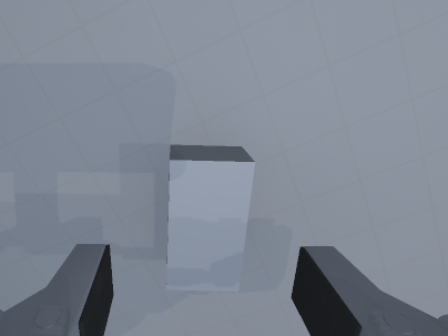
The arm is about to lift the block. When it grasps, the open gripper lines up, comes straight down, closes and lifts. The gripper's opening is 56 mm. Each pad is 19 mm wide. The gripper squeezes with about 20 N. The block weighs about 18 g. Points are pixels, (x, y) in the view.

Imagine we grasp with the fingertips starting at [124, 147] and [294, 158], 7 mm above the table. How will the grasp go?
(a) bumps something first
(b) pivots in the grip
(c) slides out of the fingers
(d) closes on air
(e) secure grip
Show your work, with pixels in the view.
Way in: clear.
The fingers overlap it by 9 mm from their tips.
Width at the pads: 25 mm
Once gripped, the pads press on it head-on.
Weight: about 18 g
Center of mass: [204, 218], 21 mm horizontally from the middle of where it's gripped
The pads can hold that.
Answer: e
